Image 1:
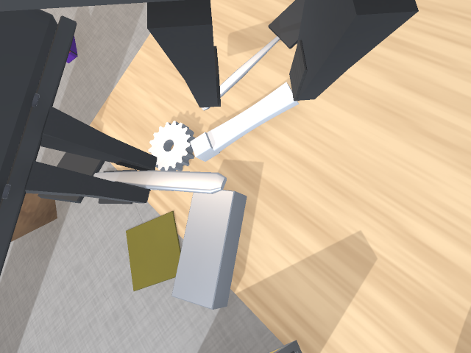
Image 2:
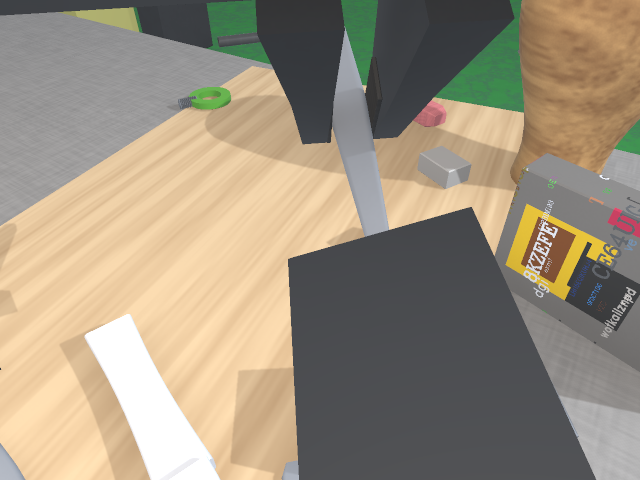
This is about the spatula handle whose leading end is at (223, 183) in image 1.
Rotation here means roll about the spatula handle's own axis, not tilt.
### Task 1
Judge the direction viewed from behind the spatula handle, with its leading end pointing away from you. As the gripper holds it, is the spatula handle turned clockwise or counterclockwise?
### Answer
Counterclockwise

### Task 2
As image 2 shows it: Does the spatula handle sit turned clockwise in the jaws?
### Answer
No

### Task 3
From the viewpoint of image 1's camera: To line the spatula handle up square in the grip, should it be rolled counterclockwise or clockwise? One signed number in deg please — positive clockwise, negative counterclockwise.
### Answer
-17
